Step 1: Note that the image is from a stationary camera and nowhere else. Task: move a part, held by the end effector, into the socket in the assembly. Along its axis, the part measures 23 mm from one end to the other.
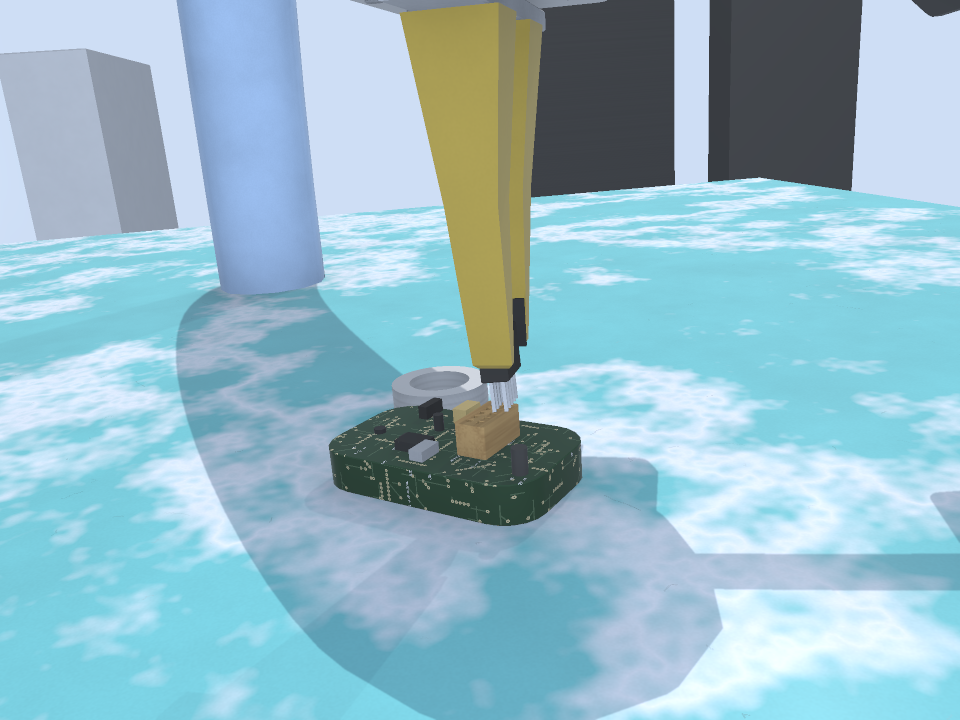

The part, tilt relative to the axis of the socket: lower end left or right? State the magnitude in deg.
right, 3°
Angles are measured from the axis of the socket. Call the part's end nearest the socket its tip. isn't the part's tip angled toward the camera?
yes
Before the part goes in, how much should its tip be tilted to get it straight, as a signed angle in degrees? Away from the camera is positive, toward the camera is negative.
+6°
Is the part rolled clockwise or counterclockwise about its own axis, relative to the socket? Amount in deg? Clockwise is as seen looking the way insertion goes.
counterclockwise, 19°
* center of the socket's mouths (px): x=487, y=413
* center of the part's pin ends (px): x=505, y=404
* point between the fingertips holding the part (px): x=502, y=355
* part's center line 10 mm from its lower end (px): x=501, y=371
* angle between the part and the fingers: 7°
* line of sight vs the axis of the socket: 69°
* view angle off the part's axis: 76°
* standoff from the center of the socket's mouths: 2.4 mm
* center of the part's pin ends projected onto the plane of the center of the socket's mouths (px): x=506, y=412
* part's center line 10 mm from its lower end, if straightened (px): x=503, y=372
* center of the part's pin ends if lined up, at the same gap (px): x=486, y=405
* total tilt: 7°
